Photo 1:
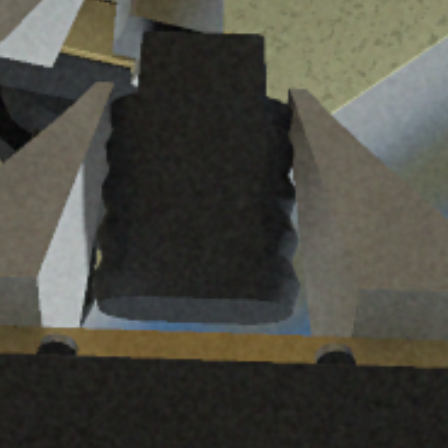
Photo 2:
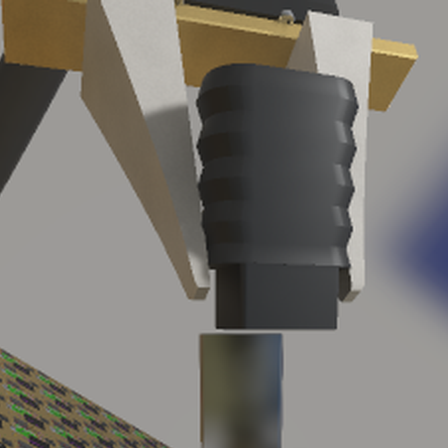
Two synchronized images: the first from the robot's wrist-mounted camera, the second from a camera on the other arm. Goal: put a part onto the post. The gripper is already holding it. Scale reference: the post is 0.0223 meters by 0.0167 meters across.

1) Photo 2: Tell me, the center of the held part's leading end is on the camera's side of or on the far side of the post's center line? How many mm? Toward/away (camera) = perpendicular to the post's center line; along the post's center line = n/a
0 mm
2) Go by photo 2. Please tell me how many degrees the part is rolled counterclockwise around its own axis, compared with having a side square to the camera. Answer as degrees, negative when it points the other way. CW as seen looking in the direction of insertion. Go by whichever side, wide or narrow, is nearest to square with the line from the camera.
23.4
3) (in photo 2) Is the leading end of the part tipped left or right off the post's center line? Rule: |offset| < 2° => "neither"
neither
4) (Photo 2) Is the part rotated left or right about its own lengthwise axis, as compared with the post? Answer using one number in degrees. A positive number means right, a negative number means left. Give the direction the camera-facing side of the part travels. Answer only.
20.1
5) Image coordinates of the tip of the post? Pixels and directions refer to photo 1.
(166, 45)
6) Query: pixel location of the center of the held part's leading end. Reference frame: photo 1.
(202, 58)
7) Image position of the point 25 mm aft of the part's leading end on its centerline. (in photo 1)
(199, 154)
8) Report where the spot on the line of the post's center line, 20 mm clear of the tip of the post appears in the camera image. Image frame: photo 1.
(162, 121)
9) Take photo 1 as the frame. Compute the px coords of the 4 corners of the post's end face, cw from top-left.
(130, 14), (225, 37), (198, 72), (110, 52)
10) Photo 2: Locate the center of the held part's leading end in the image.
(274, 329)
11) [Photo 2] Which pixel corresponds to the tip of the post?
(241, 333)
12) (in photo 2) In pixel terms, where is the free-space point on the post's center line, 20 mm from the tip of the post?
(241, 256)
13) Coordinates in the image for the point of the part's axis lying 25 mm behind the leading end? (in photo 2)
(276, 232)
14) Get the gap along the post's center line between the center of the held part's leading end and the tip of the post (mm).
1
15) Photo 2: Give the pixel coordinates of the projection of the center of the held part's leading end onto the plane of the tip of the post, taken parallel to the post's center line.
(274, 333)
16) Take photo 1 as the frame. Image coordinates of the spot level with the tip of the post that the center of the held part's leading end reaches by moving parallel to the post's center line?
(202, 54)
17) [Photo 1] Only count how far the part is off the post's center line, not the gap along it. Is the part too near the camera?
No
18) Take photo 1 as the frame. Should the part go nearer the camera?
Yes
